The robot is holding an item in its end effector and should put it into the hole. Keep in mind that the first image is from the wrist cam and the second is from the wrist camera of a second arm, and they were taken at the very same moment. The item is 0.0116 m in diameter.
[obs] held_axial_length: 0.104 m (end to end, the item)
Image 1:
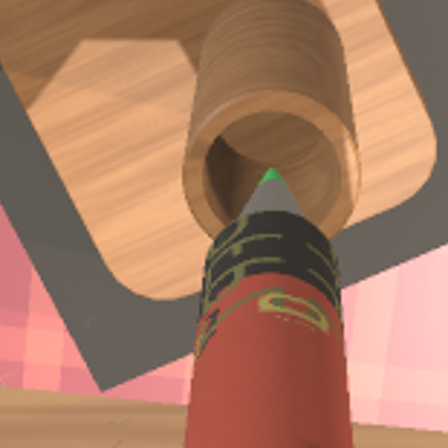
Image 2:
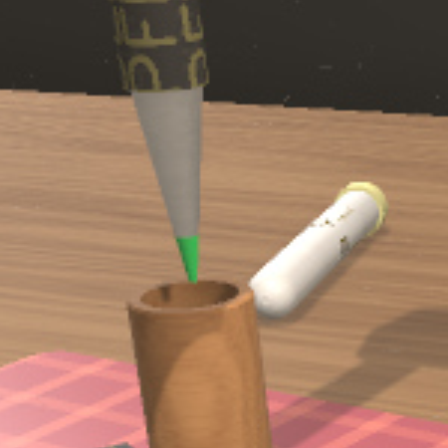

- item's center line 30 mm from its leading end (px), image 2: (163, 66)
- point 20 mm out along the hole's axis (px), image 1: (271, 246)
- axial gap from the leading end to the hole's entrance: 2 mm
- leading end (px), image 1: (272, 173)
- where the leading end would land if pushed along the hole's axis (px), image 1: (272, 168)
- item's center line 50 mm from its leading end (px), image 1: (269, 383)
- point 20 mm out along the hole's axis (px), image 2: (171, 154)
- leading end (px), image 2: (193, 281)
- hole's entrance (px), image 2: (190, 294)
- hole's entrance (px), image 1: (271, 177)
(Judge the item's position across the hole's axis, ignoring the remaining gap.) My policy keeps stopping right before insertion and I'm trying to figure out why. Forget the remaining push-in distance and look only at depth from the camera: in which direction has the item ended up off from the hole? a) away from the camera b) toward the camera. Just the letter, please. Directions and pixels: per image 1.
b
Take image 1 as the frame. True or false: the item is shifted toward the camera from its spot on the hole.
True
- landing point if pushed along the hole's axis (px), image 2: (194, 293)
